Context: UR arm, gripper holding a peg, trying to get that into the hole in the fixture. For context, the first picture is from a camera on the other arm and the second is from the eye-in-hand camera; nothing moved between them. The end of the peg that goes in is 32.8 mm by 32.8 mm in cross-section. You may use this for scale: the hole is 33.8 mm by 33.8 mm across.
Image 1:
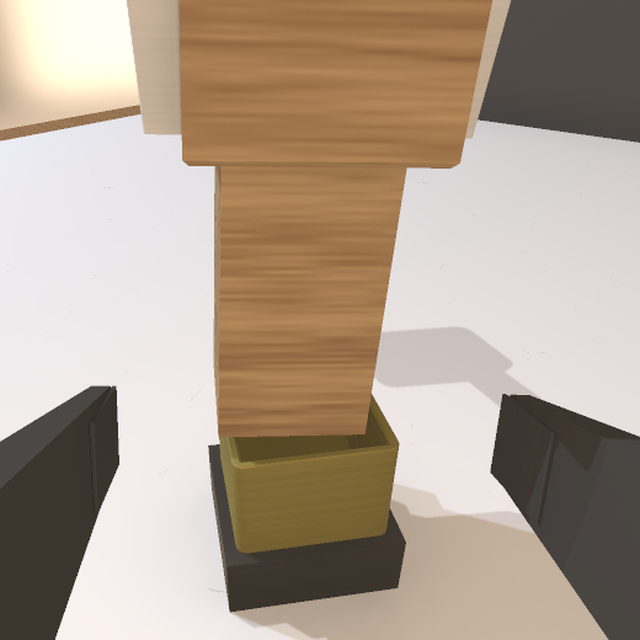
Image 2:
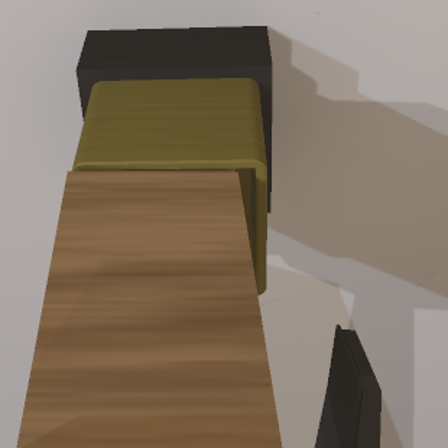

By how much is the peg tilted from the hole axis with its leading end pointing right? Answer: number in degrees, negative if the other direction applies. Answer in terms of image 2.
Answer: -3
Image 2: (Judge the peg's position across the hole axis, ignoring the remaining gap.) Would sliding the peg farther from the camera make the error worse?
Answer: No
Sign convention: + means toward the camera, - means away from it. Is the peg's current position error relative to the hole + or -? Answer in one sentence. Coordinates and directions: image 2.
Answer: The error is +.
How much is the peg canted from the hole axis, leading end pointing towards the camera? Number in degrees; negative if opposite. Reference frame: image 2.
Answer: -4
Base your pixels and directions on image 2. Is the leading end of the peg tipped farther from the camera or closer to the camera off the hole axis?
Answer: Farther
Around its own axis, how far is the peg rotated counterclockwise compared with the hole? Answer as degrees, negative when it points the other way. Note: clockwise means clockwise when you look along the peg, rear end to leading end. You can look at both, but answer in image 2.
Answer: -4
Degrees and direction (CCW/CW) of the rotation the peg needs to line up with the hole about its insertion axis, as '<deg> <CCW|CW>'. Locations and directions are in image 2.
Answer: 4 CCW
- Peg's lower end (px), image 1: (282, 396)
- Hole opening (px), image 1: (299, 406)
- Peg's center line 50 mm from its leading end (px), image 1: (297, 189)
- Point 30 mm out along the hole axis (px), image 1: (303, 296)
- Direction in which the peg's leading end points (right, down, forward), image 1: [-0.02, 0.87, 0.49]
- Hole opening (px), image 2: (173, 234)
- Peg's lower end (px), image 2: (152, 237)
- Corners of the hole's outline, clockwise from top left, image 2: (82, 172), (255, 170), (256, 290), (100, 290)
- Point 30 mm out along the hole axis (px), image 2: (165, 368)
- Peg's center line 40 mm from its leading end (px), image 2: (150, 424)
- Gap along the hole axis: 2.3 mm
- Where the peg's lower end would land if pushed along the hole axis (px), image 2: (153, 228)
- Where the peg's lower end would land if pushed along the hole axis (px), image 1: (282, 404)
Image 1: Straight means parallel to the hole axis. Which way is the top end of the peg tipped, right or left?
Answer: It's tipped right.
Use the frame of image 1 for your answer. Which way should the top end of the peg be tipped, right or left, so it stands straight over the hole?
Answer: It should be tipped left.
